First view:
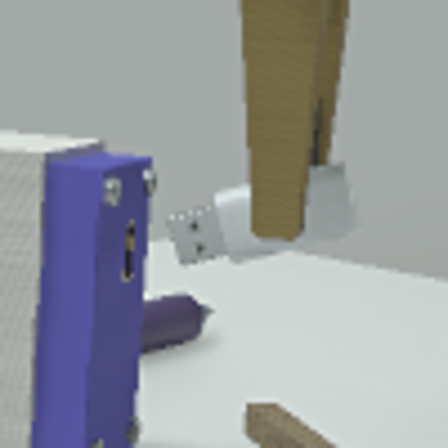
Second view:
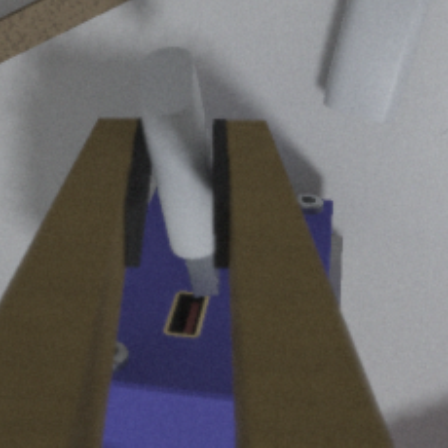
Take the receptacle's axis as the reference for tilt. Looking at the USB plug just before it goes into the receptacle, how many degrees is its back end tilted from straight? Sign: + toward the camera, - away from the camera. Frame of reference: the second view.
+18°
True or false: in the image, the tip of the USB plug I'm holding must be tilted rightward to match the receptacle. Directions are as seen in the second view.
False
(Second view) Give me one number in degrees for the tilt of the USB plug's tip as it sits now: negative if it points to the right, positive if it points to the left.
-9°
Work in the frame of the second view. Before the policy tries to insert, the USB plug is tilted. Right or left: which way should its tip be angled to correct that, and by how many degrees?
Left, 9 degrees
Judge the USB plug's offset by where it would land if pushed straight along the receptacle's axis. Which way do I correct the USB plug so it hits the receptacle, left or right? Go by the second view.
left
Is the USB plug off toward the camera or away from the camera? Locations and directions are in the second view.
toward the camera
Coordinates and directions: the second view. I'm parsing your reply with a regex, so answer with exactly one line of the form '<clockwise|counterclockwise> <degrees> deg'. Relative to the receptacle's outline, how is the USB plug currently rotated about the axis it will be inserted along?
counterclockwise 9 deg
